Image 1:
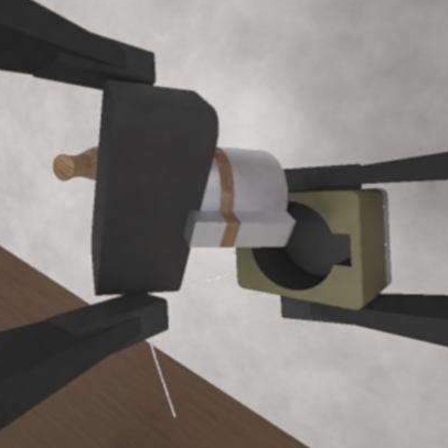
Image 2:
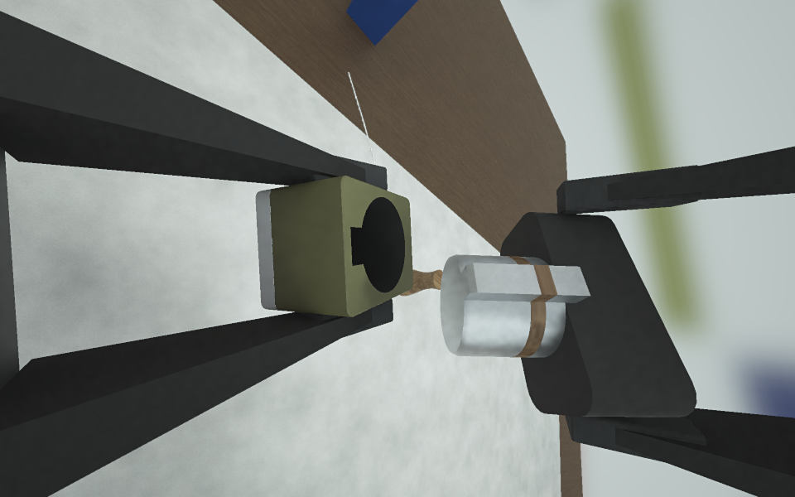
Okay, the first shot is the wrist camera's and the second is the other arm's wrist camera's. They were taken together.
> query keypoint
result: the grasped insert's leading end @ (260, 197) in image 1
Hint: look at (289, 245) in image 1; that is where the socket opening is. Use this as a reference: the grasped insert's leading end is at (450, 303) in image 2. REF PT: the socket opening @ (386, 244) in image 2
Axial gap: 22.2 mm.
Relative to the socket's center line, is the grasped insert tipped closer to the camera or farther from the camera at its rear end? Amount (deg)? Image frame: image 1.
Farther, 26.1°
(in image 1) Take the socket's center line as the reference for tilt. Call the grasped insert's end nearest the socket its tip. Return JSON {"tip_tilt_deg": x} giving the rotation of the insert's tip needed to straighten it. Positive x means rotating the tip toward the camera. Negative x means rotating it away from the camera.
{"tip_tilt_deg": -26.1}
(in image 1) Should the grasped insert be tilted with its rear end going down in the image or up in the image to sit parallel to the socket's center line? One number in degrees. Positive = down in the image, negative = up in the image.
+10.1
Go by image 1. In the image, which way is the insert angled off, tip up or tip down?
Tip down
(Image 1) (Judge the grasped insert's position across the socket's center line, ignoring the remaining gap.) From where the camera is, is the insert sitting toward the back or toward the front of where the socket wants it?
front
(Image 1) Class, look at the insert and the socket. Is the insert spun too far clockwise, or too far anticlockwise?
clockwise
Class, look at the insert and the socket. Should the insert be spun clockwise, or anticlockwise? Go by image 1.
anticlockwise
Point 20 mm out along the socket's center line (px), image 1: (260, 254)
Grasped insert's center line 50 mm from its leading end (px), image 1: (101, 192)
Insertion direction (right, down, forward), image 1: [0.71, -0.05, 0.70]
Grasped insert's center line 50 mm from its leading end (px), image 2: (605, 307)
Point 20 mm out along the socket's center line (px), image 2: (442, 242)
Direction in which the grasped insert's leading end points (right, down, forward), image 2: [-1.00, -0.04, -0.05]
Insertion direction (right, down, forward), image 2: [-0.91, 0.03, 0.42]
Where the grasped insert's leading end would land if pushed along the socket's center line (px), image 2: (385, 299)
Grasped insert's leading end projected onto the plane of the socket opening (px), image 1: (292, 194)
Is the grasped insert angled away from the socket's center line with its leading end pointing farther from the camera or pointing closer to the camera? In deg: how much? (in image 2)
Closer, 27.8°
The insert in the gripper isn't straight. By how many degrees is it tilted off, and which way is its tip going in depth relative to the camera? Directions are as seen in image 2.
27.8°, tip toward the camera
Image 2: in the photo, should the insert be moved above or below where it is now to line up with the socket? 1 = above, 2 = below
1
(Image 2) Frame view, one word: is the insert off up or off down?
down
